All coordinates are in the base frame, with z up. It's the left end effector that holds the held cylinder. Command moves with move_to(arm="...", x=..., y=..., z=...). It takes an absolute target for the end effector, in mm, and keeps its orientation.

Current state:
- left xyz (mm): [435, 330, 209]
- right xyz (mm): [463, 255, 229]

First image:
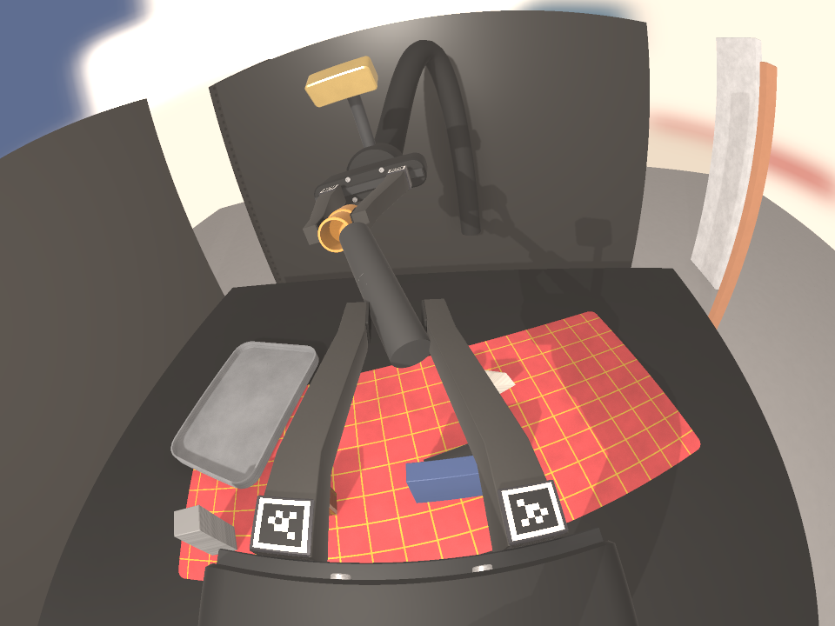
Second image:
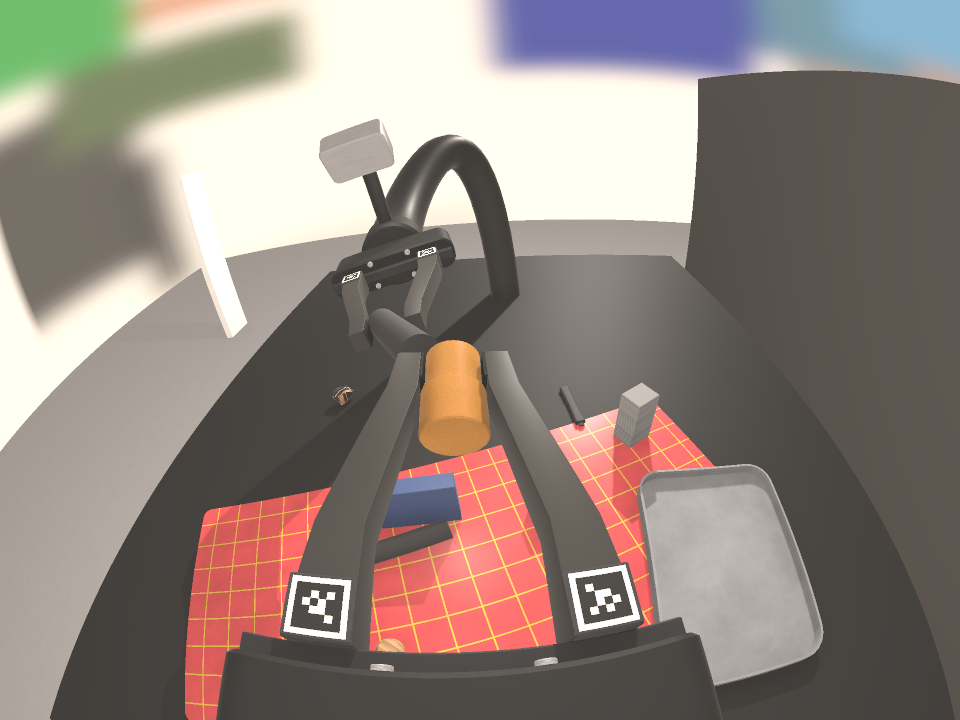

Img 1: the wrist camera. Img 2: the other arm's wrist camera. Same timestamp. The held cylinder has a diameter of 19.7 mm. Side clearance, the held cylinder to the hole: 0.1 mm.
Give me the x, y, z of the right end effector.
[463, 255, 229]
